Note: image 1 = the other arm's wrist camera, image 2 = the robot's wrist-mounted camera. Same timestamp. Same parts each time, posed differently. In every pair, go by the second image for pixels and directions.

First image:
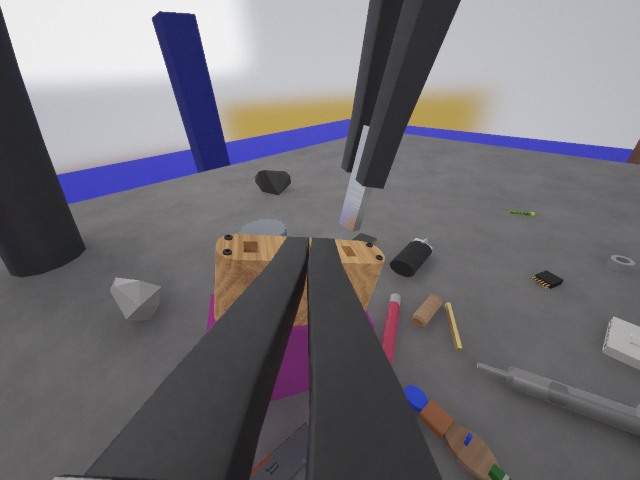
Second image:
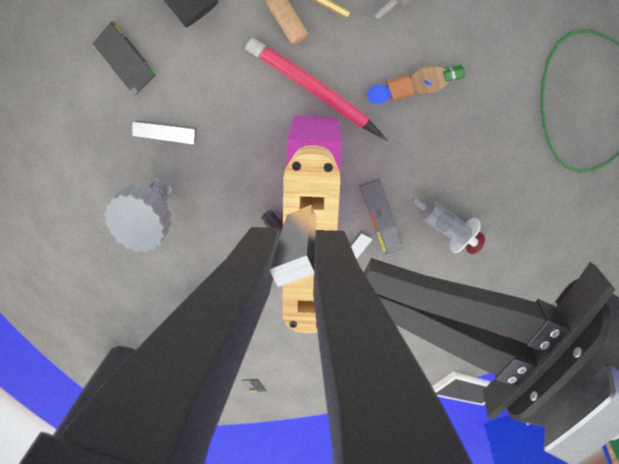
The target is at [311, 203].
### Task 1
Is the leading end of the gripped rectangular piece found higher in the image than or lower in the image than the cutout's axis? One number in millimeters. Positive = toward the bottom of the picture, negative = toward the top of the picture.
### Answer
2

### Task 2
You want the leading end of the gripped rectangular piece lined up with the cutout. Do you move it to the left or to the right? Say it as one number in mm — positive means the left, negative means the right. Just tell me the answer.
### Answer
-4

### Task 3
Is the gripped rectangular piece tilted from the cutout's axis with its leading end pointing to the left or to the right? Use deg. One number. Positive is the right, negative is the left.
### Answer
0

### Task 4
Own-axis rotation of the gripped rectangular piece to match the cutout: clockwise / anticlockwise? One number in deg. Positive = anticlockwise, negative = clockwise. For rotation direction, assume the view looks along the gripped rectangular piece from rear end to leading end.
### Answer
-25
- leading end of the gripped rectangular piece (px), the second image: [301, 216]
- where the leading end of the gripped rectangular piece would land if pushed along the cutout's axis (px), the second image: [303, 207]
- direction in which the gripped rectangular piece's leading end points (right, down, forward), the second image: [0.03, -0.34, 0.94]

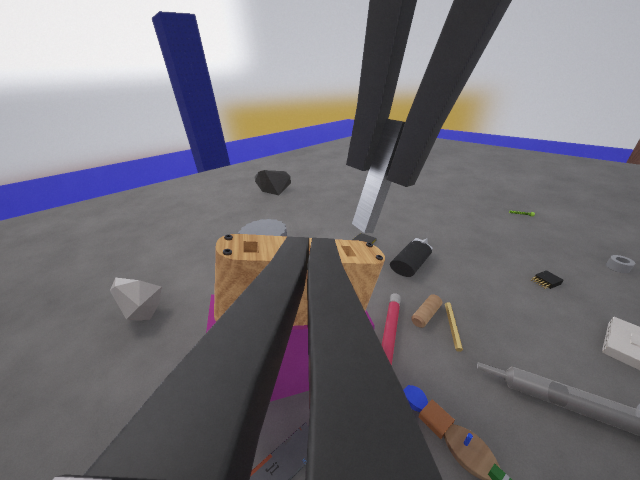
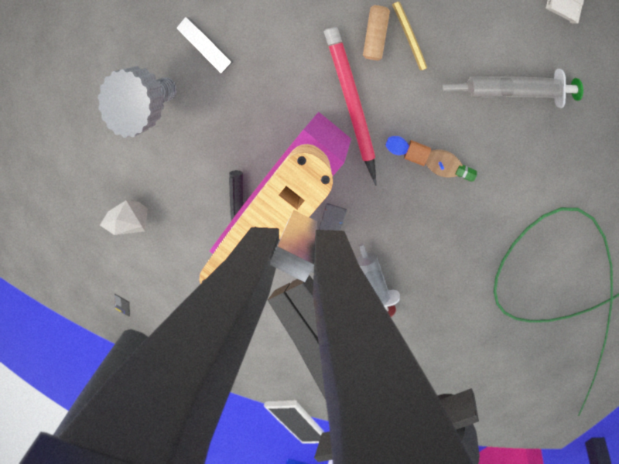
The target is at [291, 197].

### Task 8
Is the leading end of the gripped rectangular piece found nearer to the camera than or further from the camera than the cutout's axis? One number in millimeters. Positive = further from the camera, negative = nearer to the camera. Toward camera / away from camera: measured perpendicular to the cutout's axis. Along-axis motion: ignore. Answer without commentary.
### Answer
4

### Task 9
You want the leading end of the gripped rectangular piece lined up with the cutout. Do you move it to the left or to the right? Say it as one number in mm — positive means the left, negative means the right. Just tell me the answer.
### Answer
7

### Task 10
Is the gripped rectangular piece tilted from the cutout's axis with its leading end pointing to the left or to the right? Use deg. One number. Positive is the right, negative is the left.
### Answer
2

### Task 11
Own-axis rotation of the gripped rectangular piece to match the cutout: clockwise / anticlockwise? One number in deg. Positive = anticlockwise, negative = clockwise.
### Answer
-12
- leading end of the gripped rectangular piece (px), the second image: [302, 221]
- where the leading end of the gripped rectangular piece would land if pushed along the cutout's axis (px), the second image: [304, 209]
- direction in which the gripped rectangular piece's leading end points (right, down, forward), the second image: [0.04, -0.25, 0.97]

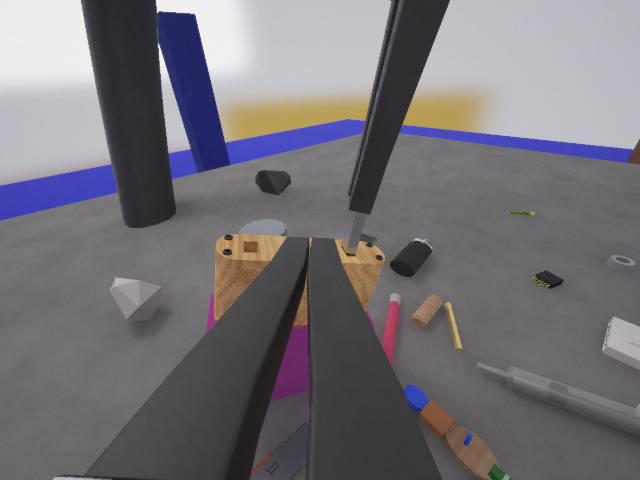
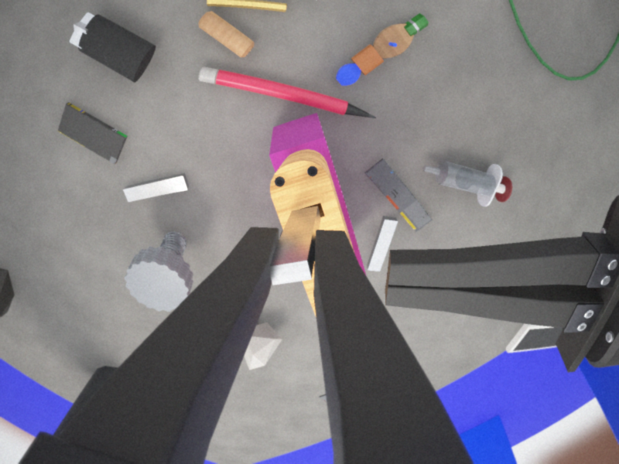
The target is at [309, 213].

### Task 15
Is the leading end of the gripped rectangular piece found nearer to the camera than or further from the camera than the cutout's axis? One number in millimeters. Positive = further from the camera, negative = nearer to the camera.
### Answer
1

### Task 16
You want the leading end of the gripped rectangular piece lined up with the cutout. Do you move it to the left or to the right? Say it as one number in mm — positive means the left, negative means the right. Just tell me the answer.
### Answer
-1

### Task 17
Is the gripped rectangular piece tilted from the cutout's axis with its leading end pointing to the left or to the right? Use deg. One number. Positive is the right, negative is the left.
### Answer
3

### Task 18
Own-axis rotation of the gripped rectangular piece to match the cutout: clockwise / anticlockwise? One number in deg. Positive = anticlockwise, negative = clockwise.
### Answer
6
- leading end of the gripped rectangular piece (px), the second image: [306, 214]
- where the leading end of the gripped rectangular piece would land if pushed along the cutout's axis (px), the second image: [306, 214]
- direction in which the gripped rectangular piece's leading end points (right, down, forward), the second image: [0.08, -0.35, 0.93]

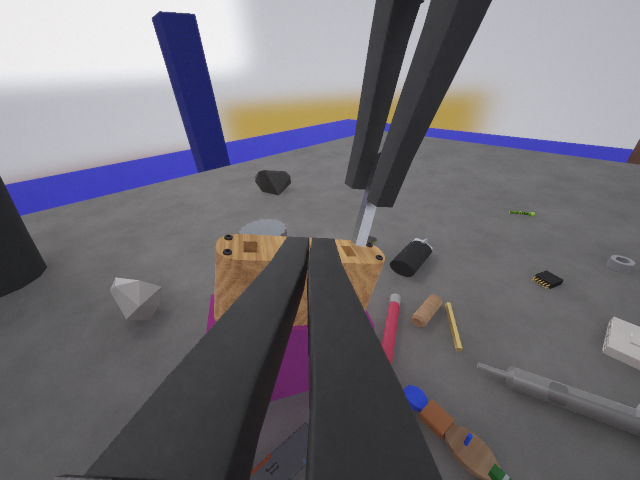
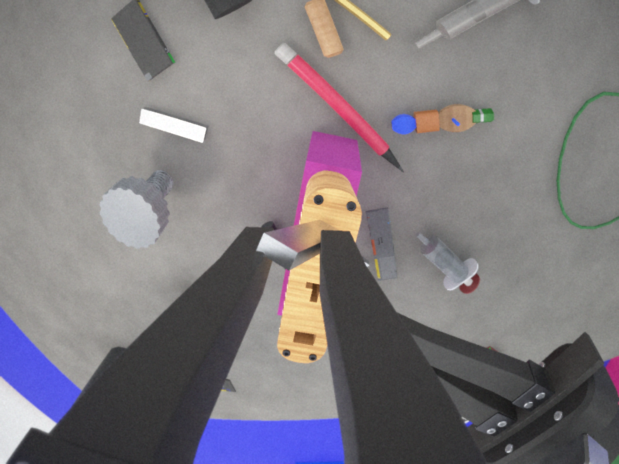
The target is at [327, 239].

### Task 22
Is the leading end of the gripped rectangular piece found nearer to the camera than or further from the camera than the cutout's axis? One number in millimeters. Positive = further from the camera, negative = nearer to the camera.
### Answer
-5

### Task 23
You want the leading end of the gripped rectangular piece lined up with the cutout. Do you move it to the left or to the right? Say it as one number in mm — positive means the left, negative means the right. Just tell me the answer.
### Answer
1

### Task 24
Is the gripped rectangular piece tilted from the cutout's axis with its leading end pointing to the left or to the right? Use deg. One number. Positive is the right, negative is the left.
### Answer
16

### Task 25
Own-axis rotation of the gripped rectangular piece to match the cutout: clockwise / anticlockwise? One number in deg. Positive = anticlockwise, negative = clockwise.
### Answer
13
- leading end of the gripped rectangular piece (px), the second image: [328, 231]
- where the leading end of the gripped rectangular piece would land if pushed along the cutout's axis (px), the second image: [328, 228]
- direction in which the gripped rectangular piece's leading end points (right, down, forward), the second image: [0.33, -0.11, 0.94]

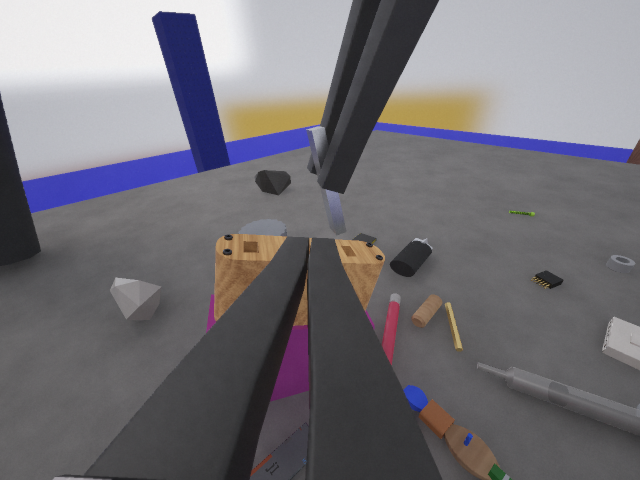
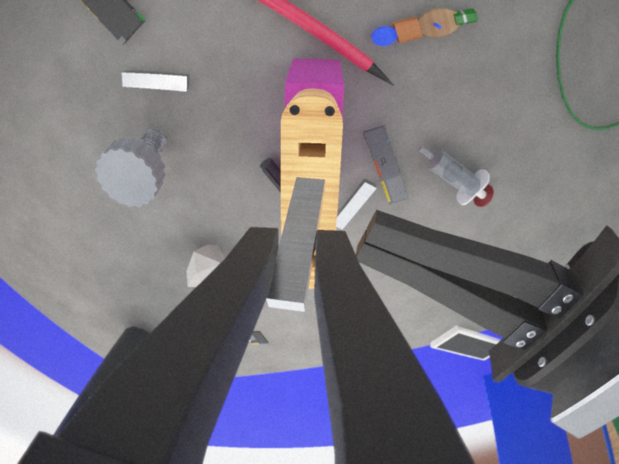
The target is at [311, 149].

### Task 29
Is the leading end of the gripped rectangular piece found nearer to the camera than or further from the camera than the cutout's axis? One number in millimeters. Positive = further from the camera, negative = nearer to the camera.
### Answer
10

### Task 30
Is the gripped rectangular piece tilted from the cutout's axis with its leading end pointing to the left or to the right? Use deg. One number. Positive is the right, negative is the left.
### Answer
5

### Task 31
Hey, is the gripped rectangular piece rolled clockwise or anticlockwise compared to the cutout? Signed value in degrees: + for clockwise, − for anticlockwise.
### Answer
-1
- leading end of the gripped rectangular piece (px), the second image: [310, 183]
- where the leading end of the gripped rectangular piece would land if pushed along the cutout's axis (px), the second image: [311, 172]
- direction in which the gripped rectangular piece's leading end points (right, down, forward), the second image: [0.15, -0.78, 0.60]

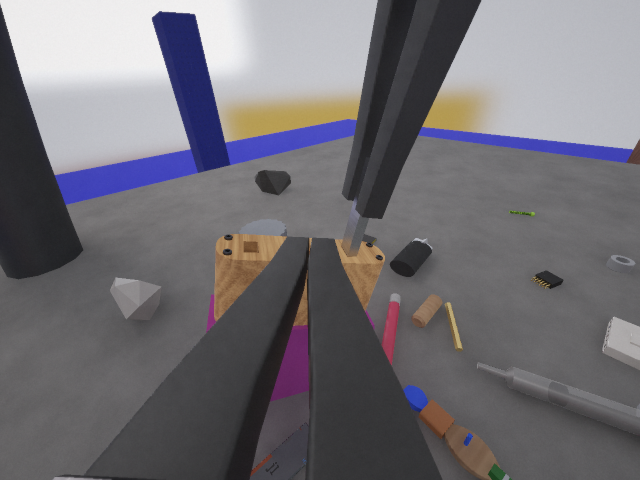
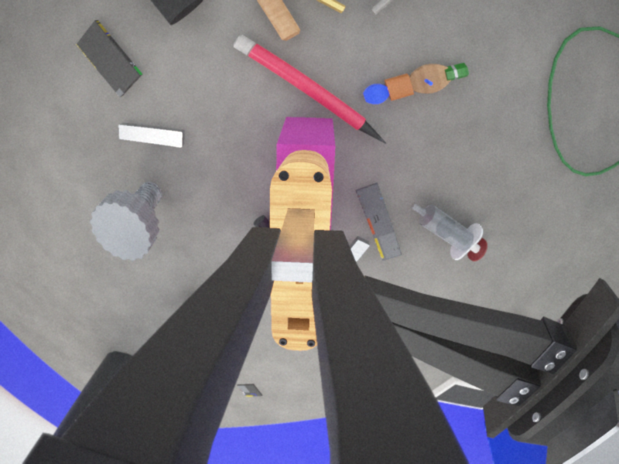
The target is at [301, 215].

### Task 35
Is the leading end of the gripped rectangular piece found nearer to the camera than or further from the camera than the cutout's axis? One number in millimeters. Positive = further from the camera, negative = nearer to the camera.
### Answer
0

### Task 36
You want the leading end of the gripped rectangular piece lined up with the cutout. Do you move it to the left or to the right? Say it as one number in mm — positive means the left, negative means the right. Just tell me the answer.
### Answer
0

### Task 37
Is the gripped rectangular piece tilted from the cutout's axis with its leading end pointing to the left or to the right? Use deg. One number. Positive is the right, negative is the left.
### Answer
0

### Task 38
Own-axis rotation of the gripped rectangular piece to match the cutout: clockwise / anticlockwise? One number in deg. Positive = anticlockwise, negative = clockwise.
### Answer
0
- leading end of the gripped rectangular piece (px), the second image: [301, 215]
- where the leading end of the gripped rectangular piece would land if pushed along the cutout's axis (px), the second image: [301, 215]
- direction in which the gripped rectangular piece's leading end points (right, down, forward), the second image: [0.03, -0.34, 0.94]
